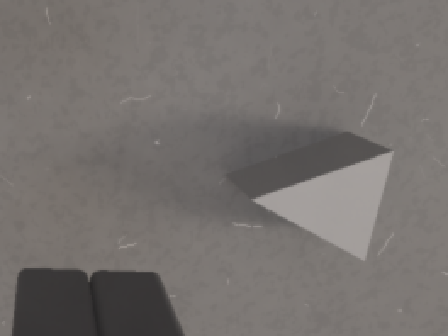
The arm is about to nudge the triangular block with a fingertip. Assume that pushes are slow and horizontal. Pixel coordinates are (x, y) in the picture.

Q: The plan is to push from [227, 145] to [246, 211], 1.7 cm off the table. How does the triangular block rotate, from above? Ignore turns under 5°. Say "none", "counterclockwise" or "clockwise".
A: counterclockwise
